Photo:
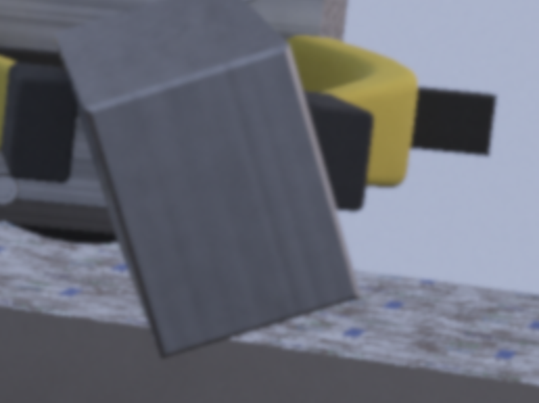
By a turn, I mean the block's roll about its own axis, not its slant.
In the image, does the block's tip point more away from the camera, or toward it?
toward
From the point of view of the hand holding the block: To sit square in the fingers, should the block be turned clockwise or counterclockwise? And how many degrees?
23° counterclockwise
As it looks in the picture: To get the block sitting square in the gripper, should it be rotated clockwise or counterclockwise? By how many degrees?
23° clockwise
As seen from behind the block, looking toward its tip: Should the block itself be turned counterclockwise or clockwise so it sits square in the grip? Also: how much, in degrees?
23° counterclockwise
